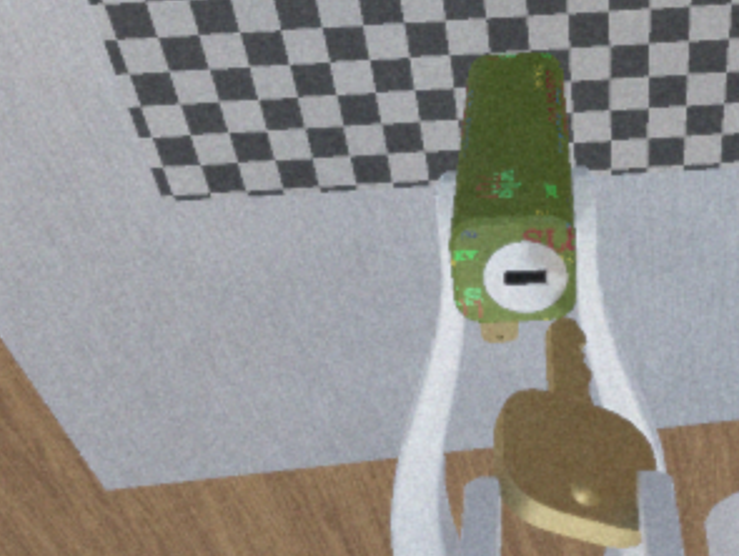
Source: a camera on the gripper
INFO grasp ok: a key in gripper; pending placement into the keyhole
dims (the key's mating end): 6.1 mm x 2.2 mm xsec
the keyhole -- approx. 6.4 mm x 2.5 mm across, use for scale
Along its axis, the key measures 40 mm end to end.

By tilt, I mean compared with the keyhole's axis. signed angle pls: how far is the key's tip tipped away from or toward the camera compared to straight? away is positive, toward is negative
-1.9°
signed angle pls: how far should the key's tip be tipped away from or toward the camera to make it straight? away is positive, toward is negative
+1.9°
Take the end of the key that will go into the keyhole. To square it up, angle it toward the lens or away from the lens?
Away from the lens
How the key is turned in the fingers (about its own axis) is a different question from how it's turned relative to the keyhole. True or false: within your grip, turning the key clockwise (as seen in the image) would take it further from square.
True
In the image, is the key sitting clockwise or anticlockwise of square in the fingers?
clockwise
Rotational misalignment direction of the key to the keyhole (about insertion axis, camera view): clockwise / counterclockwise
clockwise
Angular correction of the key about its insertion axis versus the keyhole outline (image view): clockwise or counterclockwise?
counterclockwise
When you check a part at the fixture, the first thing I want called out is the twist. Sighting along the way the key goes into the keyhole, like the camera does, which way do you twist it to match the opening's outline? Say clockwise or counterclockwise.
counterclockwise
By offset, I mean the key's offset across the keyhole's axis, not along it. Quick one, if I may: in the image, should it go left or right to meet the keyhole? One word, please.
left
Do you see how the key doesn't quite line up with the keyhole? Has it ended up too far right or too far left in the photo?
It's ended up too far right.
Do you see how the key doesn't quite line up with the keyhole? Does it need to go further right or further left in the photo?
It needs to go further left.
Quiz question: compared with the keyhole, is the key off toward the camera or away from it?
Away from it
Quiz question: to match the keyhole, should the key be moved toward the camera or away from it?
Toward it
